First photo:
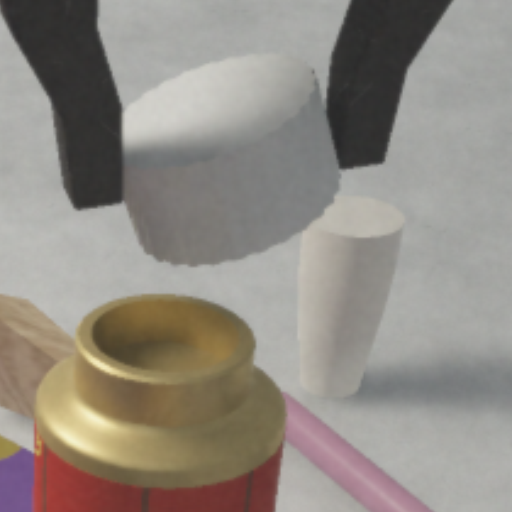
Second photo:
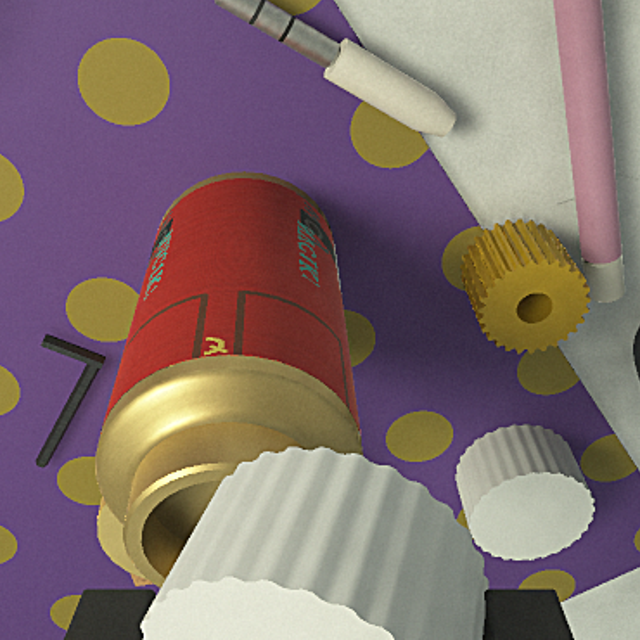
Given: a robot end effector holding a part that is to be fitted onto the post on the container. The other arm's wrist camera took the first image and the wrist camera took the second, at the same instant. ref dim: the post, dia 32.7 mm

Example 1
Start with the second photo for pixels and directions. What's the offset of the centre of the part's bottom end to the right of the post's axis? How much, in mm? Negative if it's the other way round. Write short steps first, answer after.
Leading end at [342, 560], post at [226, 540]
Gap along the axis ≈ 16.4 mm
Pushed straight on, it lands at [334, 467]
Its miss has a component of 107.8 px to the right
Scale that way ≈ 6.44 px/mm
Offset = 107.8 / 6.44 = 16.7 mm
So: 16.7

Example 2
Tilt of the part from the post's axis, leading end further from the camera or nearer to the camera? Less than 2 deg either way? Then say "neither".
neither

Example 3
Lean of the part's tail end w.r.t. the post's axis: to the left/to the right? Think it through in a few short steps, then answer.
Leading end at [342, 560]
10 mm back along its center line: [319, 626]
If it were straight, that would be at [348, 631]
The difference has a component of 28.7 px to the left
At about 8.24 px/mm, that's 28.7 / 8.24 = 3.5 mm
Its tail end leans asin(3.5 / 10) = 20° that way, so its leading end points to the right
So: Left

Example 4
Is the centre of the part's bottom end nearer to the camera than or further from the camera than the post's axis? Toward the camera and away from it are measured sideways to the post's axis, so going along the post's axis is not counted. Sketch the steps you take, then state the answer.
The second photo: leading end at [342, 560], post at [226, 540]
The first photo: leading end at [237, 205], post at [165, 334]
Let g be the gap along the axis, d the offset away from the second photo's camera, and s the offset to the right in the second photo
s ≈ 16.7 mm
In the second photo it looks 2.1 mm out along the axis: 0.77 g + 0.63 d - 0.05 s = 2.1
In the first photo it looks 23.9 mm out along the axis: 0.88 g - 0.46 d + 0.14 s = 23.9
Solving: g = 16.4 mm, d = -15.4 mm
So: Nearer
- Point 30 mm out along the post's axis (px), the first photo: [176, 175]
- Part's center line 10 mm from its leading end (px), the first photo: [222, 157]
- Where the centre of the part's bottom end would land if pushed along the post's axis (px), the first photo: [229, 287]

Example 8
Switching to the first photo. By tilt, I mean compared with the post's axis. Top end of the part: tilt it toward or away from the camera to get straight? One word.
away

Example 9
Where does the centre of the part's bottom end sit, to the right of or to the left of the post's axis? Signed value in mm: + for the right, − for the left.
11.1

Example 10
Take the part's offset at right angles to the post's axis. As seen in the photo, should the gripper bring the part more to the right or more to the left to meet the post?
It should bring it more to the left.
